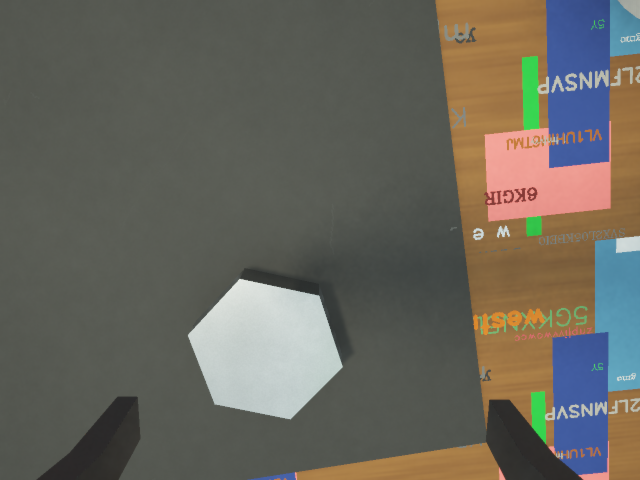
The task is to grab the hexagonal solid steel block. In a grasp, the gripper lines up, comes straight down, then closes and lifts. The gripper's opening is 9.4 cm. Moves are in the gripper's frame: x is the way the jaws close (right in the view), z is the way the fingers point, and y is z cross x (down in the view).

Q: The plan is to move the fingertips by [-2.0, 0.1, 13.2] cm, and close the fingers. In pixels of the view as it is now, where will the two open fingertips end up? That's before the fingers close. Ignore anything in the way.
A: [179, 278] and [368, 280]

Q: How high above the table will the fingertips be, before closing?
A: 0.7 cm

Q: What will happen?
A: It slips out of the fingers as they lift.

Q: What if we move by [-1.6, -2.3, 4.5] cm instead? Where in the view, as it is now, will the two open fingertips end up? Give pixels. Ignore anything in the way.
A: [126, 285] and [405, 287]
